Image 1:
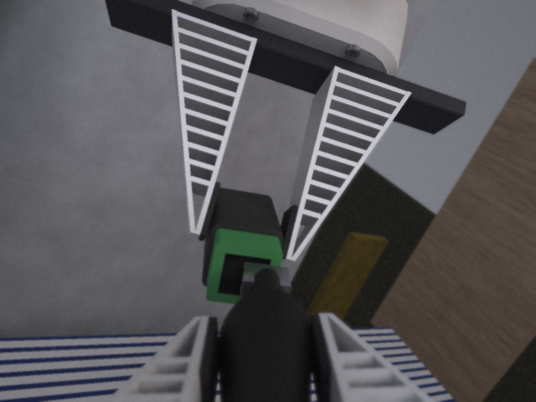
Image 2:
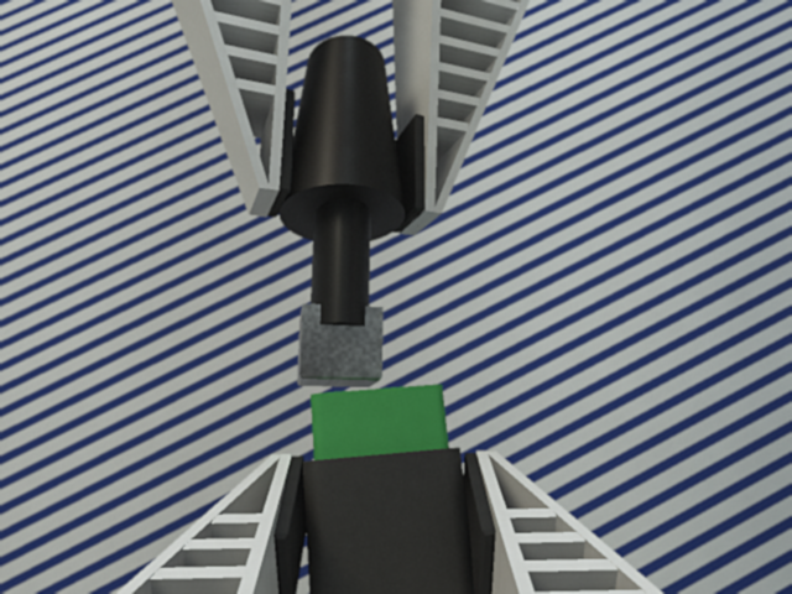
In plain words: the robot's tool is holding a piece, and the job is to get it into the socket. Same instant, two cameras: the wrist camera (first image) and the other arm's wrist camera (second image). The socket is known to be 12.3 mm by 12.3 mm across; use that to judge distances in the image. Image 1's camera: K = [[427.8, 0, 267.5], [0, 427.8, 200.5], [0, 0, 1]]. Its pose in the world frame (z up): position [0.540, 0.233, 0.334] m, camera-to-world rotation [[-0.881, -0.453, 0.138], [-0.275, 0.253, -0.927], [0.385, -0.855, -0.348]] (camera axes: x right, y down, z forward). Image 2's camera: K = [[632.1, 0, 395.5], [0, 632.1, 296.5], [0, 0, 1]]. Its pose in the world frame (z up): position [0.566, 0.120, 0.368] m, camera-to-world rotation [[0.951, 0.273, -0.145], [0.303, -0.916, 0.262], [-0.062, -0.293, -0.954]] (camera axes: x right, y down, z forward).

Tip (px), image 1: (263, 282)
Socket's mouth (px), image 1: (244, 276)
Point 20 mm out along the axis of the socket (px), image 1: (248, 322)
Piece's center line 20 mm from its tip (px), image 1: (264, 326)
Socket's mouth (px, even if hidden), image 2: (372, 396)
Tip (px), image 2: (337, 383)
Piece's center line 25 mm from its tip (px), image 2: (341, 226)
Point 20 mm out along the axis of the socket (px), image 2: (362, 270)
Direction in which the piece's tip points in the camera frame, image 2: [-0.01, 0.97, -0.23]
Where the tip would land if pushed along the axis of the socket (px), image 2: (338, 398)
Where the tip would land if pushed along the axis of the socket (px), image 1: (262, 278)
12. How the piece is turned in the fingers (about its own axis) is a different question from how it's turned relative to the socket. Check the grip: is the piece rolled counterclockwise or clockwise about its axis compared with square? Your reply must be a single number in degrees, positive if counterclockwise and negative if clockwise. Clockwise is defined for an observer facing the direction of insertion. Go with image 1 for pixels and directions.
-10
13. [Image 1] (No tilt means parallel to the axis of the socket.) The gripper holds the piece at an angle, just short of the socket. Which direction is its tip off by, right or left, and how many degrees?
Right, 4 degrees
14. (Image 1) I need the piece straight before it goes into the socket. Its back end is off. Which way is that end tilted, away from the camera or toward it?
Toward the camera.
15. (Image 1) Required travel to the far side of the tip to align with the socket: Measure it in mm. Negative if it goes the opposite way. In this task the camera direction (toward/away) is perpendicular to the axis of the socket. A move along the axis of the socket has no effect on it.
-1
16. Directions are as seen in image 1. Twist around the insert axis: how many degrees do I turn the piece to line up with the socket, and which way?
3°, clockwise
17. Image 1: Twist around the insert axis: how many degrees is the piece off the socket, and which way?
3°, counterclockwise
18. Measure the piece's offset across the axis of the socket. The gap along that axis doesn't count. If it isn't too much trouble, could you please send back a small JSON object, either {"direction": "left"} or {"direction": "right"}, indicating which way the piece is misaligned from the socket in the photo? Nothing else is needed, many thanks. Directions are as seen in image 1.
{"direction": "right"}
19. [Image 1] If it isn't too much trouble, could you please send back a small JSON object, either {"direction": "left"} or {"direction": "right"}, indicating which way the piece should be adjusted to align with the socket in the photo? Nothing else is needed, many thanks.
{"direction": "left"}
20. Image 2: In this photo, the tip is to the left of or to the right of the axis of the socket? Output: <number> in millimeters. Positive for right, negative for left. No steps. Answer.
-5
